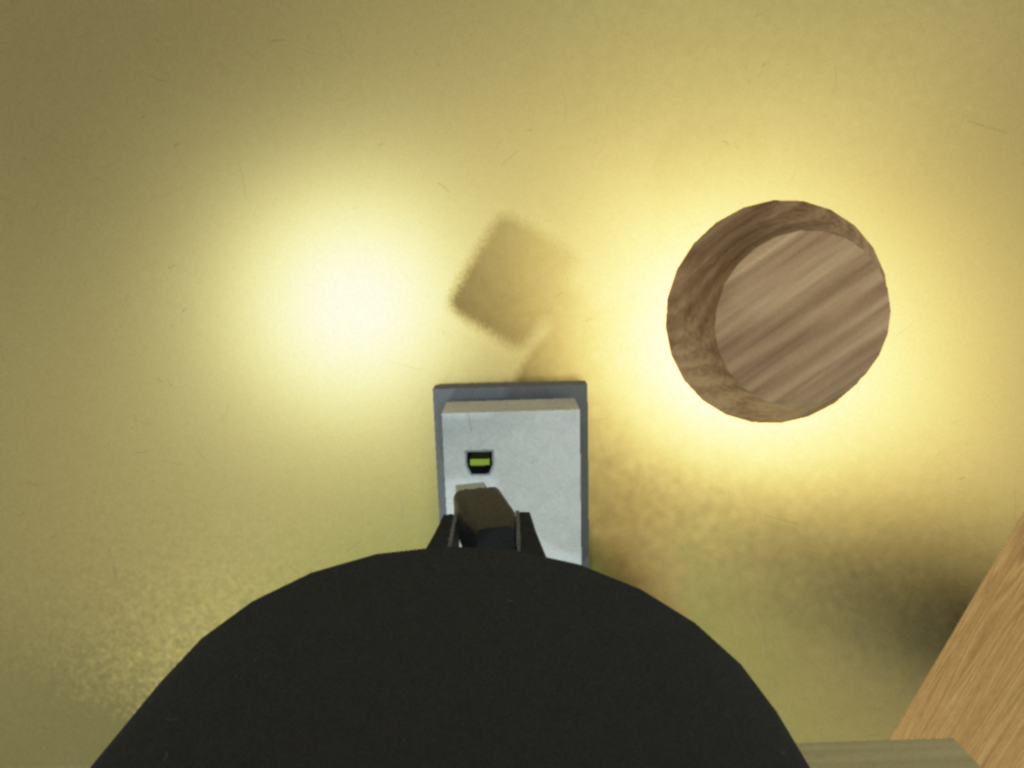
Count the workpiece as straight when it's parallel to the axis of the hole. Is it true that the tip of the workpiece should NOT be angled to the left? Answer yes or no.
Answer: yes
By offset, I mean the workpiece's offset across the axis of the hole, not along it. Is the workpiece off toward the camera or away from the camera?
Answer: toward the camera
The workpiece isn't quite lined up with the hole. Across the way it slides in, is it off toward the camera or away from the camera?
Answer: toward
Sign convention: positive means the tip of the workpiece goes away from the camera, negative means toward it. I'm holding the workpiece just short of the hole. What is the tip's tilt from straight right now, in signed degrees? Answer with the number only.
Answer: 4
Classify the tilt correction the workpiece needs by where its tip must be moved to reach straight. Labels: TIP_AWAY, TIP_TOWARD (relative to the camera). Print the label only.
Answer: TIP_TOWARD
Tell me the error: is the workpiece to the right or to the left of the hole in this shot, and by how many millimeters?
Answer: To the left, 1.4 millimeters
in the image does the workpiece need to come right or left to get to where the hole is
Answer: right
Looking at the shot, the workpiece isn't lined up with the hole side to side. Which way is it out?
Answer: Left
